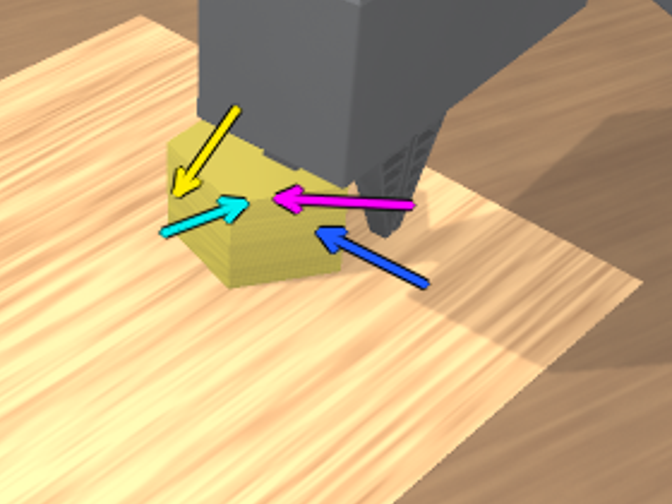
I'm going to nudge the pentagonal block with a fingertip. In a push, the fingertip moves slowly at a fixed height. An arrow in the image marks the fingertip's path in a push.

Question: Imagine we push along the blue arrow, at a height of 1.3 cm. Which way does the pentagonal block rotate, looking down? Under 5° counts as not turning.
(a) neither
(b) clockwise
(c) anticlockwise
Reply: a
